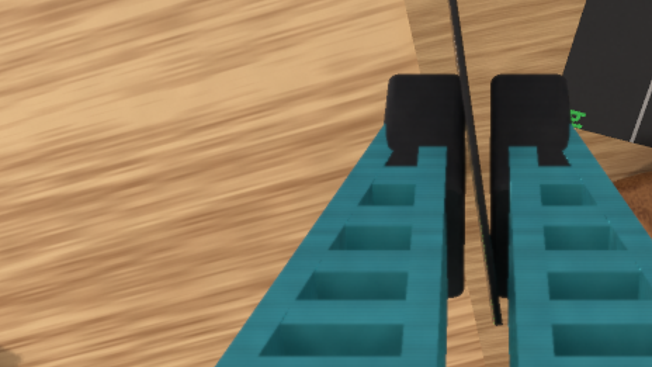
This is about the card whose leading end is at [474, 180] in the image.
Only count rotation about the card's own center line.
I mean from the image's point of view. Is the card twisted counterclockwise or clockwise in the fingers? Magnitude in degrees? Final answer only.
Counterclockwise, 8.0°

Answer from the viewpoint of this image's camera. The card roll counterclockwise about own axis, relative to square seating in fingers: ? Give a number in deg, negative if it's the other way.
8.0

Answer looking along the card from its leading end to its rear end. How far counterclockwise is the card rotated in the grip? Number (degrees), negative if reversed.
-8.0

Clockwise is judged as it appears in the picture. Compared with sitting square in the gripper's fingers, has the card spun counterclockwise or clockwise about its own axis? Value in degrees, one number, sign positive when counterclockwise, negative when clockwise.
8.0
